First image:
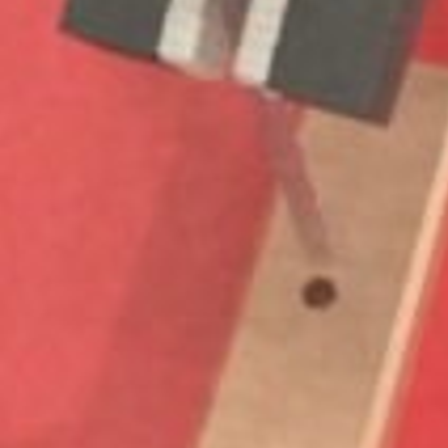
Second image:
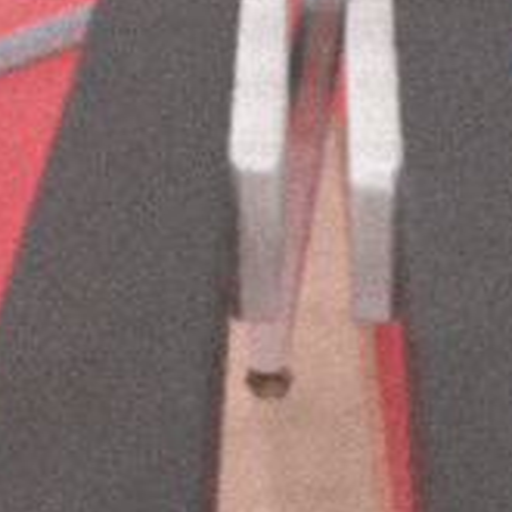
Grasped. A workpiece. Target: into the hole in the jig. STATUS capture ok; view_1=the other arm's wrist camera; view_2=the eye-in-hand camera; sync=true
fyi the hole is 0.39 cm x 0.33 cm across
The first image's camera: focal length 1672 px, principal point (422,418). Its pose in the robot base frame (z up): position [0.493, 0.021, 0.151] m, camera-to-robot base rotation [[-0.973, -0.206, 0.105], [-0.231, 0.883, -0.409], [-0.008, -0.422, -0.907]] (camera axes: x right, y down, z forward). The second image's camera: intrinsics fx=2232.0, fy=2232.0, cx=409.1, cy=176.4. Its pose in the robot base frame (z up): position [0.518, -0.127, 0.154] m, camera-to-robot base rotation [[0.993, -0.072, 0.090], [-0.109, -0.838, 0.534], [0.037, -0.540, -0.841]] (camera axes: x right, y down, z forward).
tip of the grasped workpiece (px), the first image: (320,256)
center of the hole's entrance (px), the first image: (319,293)
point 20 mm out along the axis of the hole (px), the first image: (304,177)
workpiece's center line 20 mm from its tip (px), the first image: (280,132)
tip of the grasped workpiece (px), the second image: (266,356)
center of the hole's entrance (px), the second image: (269,378)
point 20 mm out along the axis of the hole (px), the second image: (264,234)
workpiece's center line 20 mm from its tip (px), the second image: (292,196)
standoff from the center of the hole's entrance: 5 mm
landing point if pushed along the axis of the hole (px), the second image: (267,391)
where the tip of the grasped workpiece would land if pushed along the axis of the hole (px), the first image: (324,284)
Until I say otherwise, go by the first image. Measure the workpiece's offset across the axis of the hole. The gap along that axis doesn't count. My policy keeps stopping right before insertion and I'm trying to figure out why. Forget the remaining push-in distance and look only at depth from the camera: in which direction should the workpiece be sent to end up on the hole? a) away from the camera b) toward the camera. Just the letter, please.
b
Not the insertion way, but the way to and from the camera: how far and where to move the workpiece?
1 mm closer to the camera
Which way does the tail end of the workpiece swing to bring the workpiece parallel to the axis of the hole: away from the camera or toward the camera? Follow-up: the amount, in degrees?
1 degree toward
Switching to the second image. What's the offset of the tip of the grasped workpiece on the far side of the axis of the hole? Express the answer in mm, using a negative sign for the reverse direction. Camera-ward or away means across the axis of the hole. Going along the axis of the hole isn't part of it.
-1
